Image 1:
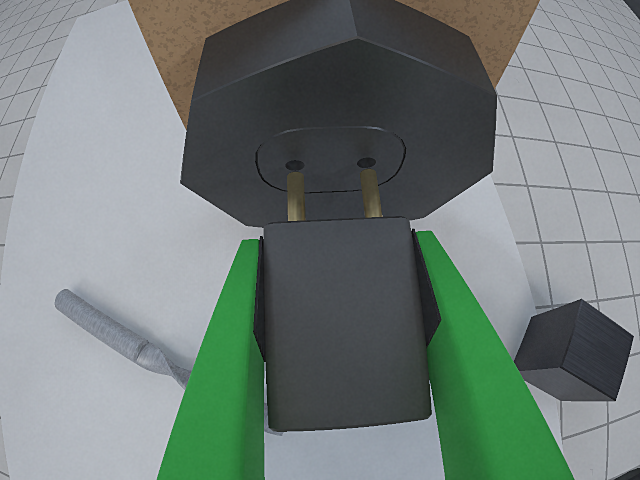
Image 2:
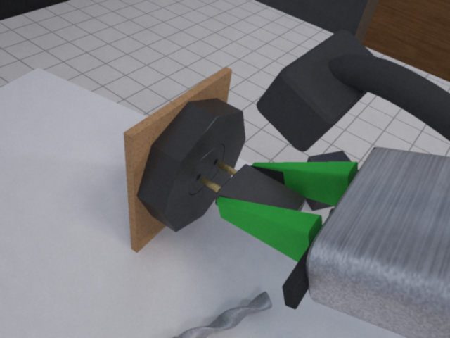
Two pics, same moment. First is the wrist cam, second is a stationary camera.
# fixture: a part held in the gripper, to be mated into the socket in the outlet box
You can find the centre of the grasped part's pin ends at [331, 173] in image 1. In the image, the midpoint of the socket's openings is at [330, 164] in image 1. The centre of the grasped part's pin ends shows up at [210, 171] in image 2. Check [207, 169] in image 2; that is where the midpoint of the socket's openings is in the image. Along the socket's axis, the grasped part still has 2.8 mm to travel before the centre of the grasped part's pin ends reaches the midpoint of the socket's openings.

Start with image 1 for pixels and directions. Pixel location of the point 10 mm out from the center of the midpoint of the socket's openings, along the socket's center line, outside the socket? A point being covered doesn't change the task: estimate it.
[333, 197]
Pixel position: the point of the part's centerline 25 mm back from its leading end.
[339, 265]
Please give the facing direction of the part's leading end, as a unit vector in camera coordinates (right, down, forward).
[-0.06, -0.93, 0.36]
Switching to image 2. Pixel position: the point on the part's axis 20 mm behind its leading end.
[235, 186]
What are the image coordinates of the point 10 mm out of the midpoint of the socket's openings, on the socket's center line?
[219, 176]
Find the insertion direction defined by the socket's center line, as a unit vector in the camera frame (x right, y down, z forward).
[-0.82, -0.47, 0.33]
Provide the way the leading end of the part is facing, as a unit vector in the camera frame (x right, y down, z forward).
[-0.82, -0.47, 0.33]
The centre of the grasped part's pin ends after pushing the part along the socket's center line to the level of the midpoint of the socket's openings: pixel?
[207, 169]
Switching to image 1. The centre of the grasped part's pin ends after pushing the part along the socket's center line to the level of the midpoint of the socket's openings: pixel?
[331, 164]
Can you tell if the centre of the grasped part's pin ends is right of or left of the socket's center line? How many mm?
0.0 mm
